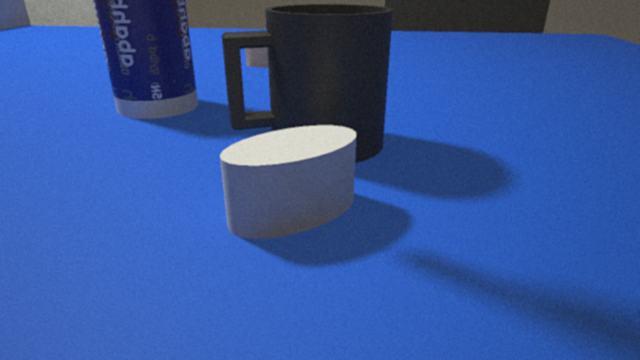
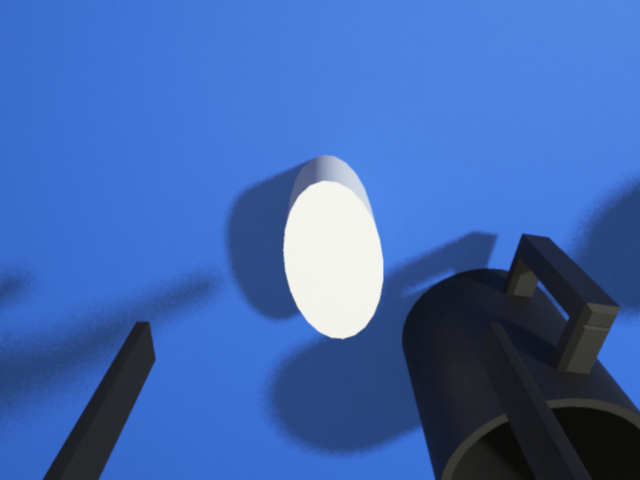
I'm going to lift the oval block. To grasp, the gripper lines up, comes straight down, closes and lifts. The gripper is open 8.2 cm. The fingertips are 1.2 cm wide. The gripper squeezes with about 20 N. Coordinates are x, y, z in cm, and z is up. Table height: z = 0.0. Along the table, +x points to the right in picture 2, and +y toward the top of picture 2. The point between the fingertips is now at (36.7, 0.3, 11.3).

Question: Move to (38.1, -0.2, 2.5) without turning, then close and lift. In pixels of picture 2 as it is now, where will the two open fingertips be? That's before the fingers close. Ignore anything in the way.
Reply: (253, 221) and (450, 222)

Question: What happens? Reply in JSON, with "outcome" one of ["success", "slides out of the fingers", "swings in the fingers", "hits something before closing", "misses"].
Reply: {"outcome": "success"}
